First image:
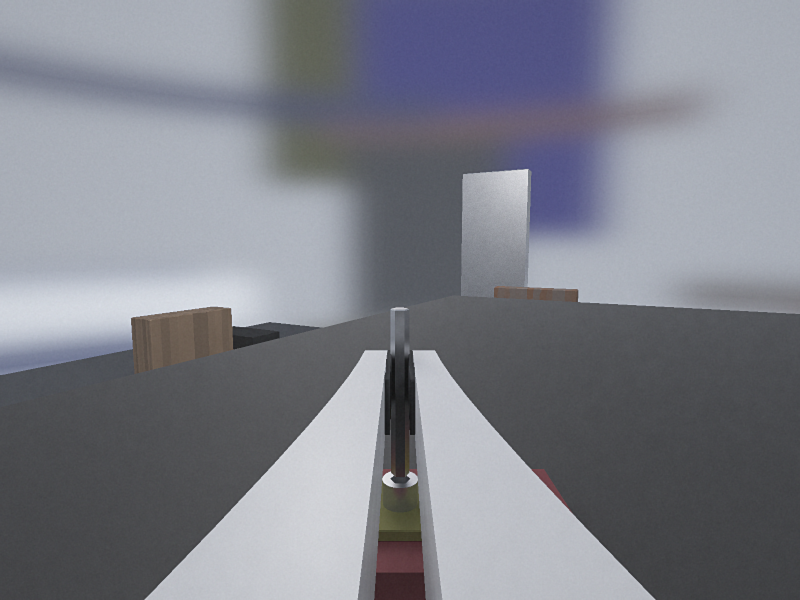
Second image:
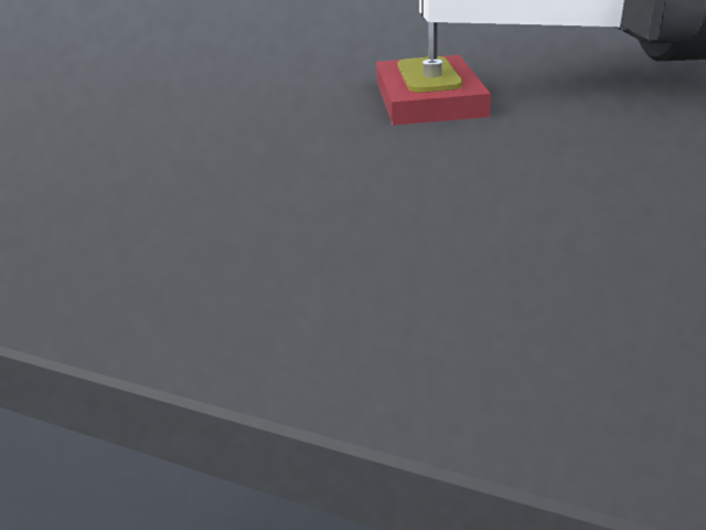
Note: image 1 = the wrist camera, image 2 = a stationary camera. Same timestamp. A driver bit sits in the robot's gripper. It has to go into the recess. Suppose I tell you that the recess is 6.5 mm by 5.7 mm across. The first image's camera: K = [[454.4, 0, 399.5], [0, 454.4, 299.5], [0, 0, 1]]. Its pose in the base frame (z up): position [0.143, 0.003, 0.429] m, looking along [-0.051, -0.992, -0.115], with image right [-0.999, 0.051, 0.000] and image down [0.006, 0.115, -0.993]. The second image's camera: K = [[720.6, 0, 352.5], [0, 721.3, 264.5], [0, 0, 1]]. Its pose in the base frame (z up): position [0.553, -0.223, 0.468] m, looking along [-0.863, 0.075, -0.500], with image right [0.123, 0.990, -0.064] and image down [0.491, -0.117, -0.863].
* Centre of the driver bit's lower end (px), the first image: [400, 474]
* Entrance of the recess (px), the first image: [400, 478]
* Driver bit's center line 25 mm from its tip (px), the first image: [400, 397]
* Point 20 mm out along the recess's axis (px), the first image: [400, 417]
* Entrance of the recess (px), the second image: [432, 61]
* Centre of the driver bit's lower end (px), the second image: [432, 58]
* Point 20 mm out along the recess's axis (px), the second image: [432, 26]
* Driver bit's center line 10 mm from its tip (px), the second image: [432, 41]
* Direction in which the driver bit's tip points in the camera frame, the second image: [0.06, 0.86, 0.50]
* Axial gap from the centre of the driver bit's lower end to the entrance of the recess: 1.6 mm
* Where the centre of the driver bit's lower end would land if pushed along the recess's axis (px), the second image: [432, 61]
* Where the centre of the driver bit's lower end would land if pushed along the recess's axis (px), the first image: [400, 479]

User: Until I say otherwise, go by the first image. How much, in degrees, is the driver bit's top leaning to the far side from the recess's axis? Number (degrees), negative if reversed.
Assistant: 0

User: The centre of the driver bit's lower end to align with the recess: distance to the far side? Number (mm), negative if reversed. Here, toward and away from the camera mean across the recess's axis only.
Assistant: 0.2
